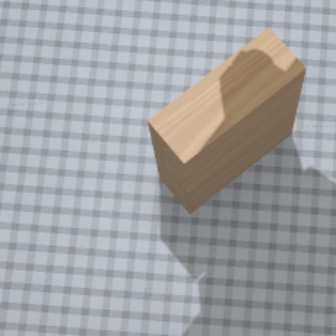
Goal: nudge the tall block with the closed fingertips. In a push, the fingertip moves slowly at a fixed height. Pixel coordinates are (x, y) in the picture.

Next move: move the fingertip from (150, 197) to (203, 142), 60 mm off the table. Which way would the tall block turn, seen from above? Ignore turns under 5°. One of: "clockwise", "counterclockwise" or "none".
none
